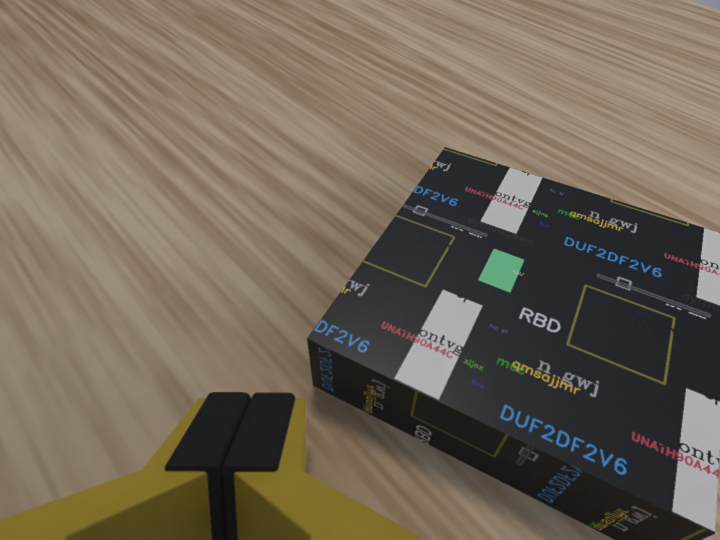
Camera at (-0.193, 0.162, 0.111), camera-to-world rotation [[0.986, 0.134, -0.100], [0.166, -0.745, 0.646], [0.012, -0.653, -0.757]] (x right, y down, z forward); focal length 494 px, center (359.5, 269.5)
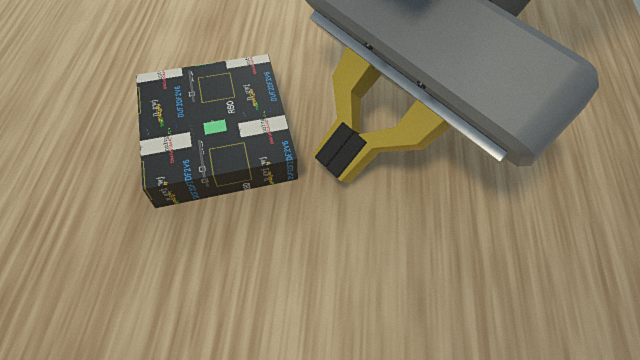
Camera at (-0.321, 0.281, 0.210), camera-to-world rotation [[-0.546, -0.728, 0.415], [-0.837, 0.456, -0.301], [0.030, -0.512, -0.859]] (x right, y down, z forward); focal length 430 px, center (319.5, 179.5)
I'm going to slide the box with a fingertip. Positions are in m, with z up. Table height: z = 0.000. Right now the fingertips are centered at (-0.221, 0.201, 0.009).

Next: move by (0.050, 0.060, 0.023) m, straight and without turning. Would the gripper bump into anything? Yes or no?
Yes
